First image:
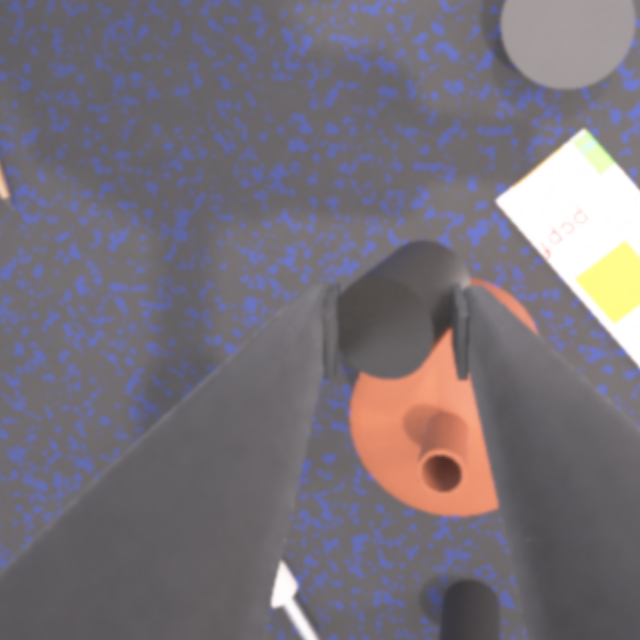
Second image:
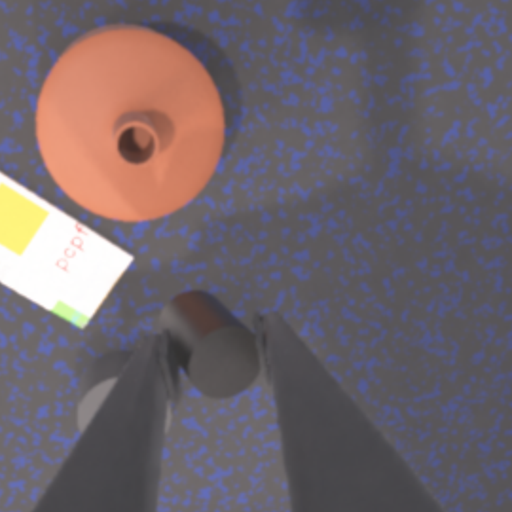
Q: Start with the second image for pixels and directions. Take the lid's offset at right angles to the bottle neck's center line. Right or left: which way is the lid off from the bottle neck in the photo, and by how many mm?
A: Right, 1 mm
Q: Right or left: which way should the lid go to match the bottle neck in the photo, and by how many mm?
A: Left, 1 mm
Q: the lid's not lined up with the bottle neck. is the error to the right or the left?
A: to the right
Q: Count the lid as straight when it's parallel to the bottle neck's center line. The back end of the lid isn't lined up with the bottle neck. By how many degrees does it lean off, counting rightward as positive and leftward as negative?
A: +11°
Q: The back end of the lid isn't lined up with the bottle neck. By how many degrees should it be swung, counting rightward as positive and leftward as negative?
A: -11°
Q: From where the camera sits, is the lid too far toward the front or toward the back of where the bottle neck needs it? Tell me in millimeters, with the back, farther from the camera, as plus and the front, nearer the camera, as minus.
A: +42 mm
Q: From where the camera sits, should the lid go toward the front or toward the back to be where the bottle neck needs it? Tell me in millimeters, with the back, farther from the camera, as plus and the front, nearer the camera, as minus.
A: -42 mm
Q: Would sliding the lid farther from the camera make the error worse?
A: Yes
